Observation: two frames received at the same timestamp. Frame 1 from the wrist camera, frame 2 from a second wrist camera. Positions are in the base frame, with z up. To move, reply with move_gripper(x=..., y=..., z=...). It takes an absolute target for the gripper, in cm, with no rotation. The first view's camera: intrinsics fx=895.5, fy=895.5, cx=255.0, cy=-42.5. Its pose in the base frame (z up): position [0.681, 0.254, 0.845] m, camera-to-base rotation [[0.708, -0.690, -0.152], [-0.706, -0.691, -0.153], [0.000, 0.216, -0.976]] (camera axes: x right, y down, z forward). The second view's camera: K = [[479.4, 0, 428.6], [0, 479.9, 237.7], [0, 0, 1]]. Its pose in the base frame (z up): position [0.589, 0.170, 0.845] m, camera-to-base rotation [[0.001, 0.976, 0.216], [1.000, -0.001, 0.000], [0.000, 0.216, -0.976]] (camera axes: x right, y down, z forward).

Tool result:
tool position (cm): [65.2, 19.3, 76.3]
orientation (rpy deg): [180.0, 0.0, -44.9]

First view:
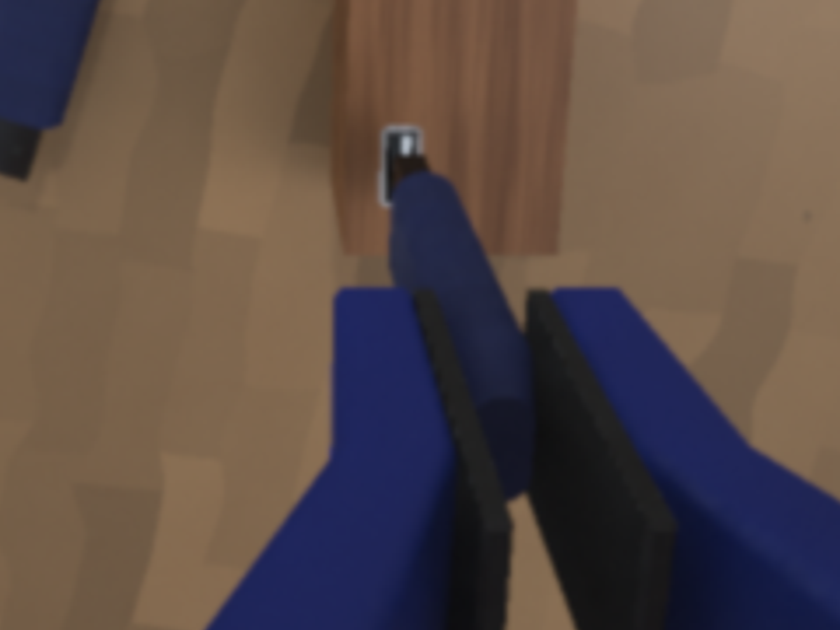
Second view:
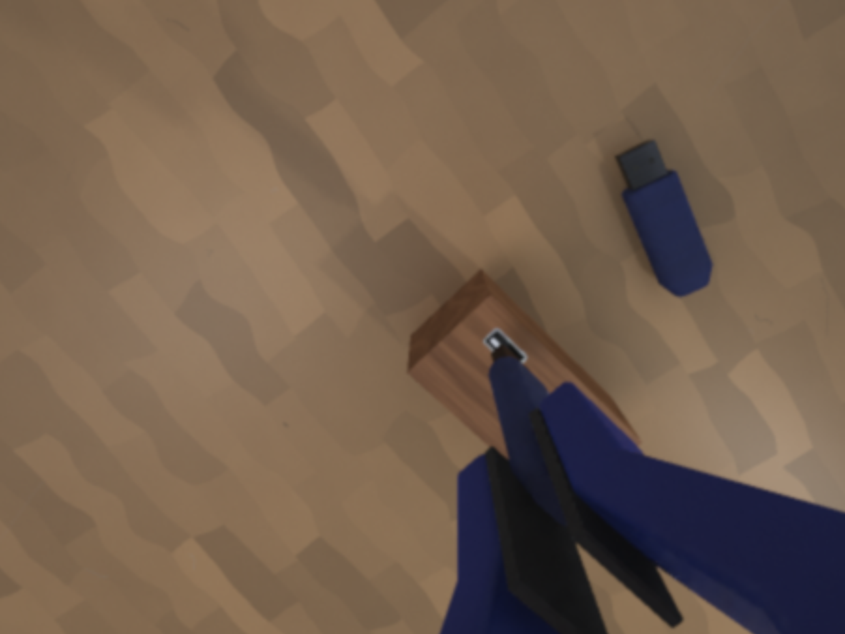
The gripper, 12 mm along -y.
move_gripper(x=65.2, y=18.1, z=76.3)

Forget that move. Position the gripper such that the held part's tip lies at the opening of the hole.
move_gripper(x=65.2, y=19.3, z=75.5)

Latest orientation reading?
[180.0, 0.0, -44.9]
